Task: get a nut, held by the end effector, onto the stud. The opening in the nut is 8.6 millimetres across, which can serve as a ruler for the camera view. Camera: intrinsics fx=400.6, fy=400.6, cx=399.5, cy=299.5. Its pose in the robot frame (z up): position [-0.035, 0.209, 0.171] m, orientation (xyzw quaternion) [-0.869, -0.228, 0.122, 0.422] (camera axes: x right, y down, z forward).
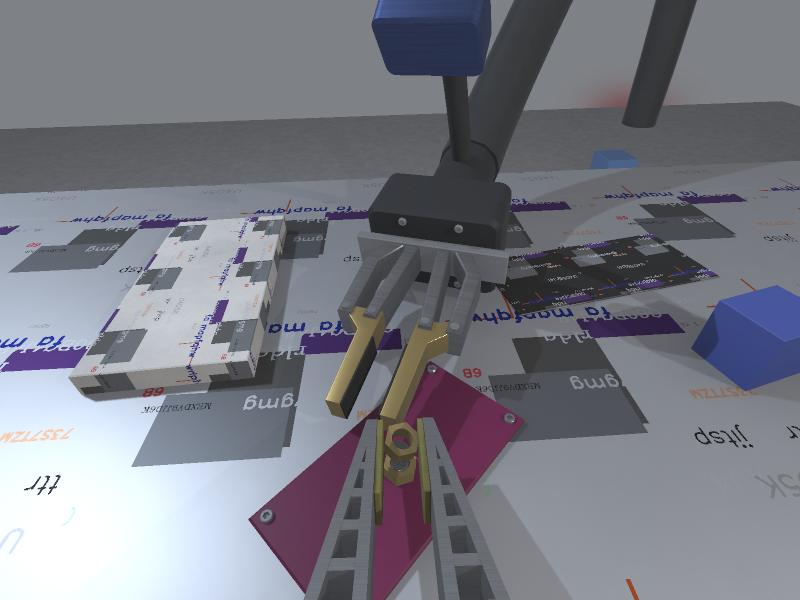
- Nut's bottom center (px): [399, 446]
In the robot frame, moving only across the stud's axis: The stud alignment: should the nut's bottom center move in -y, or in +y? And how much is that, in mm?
0 mm
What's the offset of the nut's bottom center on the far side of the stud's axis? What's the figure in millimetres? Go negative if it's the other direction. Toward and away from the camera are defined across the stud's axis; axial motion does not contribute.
0
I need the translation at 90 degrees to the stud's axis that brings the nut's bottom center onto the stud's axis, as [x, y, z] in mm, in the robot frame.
[0.0, 0.1, 0.0]
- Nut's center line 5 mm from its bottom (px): [401, 440]
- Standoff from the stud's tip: 2 mm
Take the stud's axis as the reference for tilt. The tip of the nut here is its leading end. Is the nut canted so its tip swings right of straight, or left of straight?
Left
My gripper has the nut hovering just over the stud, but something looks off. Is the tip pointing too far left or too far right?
Too far left.
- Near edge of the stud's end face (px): [399, 456]
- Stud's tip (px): [399, 448]
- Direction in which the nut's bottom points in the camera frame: [-0.18, 0.68, 0.71]
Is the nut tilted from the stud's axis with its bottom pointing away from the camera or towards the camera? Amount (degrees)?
8.5° away
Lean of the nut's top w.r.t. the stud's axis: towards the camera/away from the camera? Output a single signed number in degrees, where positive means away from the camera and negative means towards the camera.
-8.5
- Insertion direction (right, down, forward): [0.02, 0.79, 0.61]
